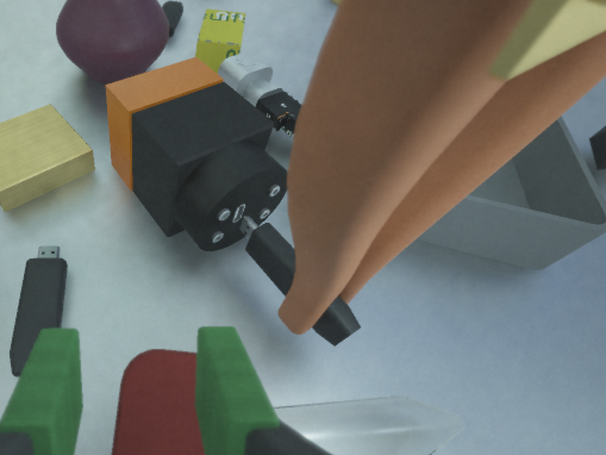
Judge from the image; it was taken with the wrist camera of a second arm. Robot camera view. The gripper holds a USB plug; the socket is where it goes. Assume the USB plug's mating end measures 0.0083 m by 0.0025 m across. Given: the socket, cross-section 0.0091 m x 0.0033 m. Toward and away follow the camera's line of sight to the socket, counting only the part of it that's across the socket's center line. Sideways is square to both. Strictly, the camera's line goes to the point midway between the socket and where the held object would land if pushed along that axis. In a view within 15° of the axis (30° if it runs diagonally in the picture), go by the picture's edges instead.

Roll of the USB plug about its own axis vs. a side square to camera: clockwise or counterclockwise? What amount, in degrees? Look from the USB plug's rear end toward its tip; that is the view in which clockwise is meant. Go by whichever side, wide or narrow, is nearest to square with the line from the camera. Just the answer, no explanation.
clockwise, 32°
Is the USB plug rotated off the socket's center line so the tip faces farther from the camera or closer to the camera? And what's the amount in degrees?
closer, 2°
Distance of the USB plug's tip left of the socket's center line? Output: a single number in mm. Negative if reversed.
0.7
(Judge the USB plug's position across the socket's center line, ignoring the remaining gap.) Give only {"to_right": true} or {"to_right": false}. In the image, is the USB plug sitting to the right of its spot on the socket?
{"to_right": false}
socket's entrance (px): [238, 213]
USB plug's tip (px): [243, 222]
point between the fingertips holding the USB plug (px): [311, 309]
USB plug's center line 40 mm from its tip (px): [327, 315]
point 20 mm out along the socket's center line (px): [277, 255]
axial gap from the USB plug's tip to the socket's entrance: 3.1 mm
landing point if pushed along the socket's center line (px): [238, 216]
